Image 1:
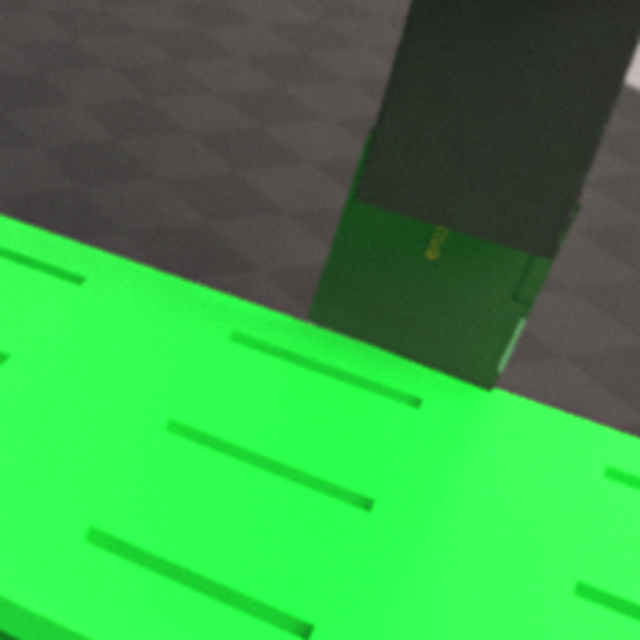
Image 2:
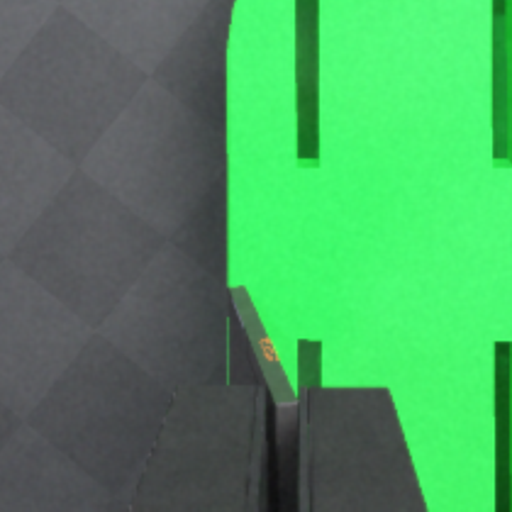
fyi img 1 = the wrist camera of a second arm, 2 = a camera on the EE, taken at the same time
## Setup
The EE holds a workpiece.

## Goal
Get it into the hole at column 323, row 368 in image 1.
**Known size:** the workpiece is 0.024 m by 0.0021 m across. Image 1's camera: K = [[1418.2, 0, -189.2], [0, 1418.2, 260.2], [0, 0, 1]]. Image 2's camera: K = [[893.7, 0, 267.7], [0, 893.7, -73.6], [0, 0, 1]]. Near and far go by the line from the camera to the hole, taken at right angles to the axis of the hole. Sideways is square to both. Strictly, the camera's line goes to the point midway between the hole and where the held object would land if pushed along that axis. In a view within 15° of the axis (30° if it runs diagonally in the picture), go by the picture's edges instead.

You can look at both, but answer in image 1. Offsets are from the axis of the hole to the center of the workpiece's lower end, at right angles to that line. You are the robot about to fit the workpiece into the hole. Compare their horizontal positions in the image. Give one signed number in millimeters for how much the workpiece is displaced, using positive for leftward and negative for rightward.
-8.0 mm

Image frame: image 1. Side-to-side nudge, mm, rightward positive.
-8.0 mm

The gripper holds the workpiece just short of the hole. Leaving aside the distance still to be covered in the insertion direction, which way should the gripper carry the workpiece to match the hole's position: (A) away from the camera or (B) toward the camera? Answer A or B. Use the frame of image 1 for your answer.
B

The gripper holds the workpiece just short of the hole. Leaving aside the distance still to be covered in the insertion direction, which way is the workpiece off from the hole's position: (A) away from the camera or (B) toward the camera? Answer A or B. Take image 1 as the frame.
A

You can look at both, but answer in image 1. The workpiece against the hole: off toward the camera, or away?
away

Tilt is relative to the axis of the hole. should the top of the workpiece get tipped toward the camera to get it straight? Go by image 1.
no

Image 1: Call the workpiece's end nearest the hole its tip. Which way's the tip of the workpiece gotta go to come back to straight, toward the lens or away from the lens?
Toward

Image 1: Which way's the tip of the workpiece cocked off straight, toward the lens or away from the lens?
Away
